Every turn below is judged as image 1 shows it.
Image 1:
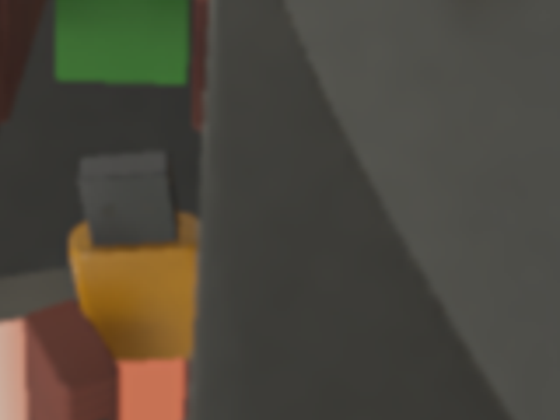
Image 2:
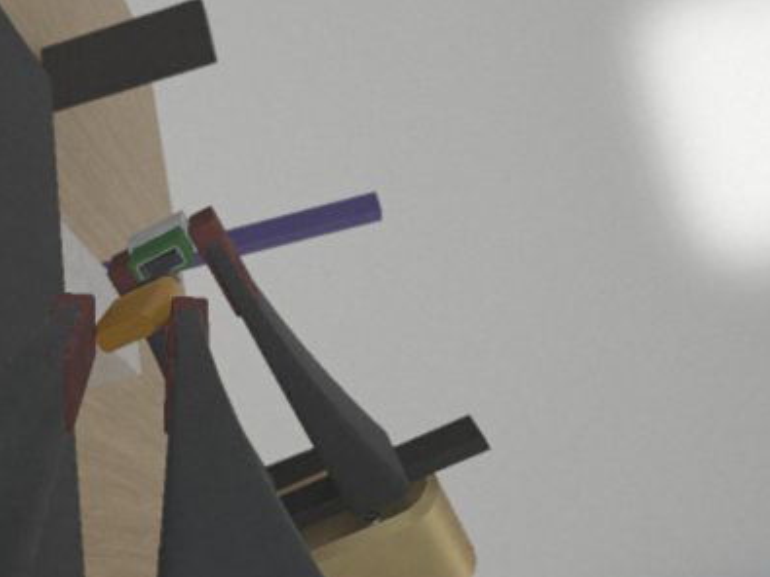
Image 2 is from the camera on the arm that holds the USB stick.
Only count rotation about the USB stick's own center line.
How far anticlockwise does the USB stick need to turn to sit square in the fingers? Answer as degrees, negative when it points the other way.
+30
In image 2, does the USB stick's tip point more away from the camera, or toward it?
Away
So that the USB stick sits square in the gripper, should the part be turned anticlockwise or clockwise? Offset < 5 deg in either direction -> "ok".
Anticlockwise
